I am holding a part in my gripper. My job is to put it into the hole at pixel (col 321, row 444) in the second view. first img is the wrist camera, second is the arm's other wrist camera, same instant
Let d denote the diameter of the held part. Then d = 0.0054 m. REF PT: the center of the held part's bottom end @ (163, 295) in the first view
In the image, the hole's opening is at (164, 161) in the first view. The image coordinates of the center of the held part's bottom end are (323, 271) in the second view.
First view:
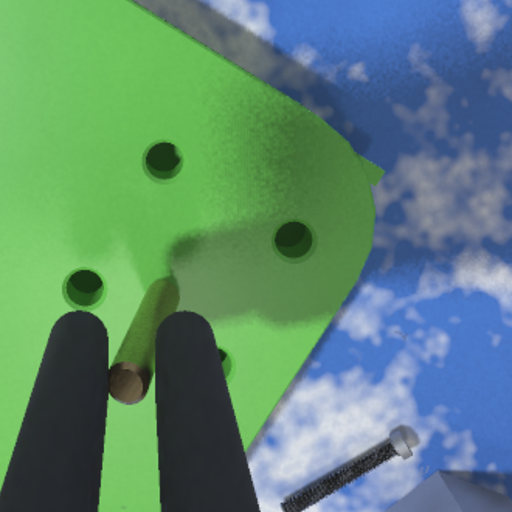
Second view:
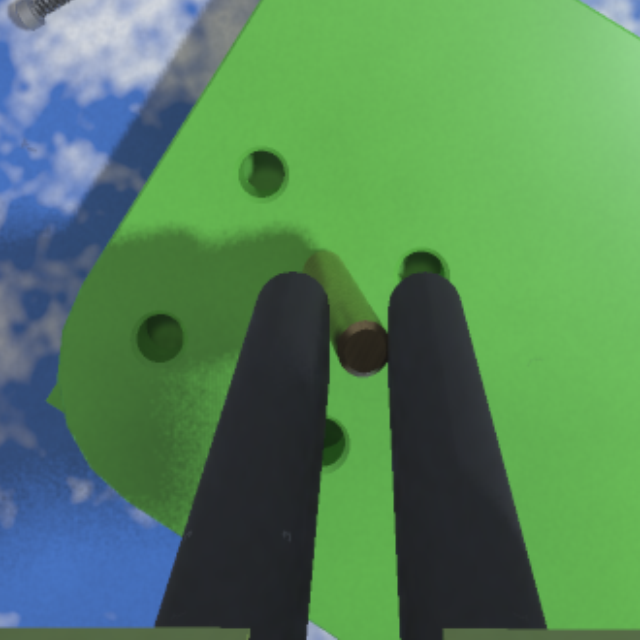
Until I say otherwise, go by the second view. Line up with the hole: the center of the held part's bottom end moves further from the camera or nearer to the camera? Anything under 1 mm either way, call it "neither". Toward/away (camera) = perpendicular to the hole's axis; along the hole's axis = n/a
further

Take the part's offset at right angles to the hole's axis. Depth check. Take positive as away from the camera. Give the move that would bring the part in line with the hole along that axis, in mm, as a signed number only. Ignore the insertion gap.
+21

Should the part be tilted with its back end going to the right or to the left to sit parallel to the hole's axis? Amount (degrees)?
10° left

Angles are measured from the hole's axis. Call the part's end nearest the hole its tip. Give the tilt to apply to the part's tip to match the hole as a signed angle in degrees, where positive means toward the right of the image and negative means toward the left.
+10°
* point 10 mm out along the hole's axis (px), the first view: (166, 176)
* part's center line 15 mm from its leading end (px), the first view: (146, 335)
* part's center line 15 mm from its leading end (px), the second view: (341, 306)
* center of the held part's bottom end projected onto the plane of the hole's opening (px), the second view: (323, 270)
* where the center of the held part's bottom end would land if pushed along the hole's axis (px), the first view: (163, 294)
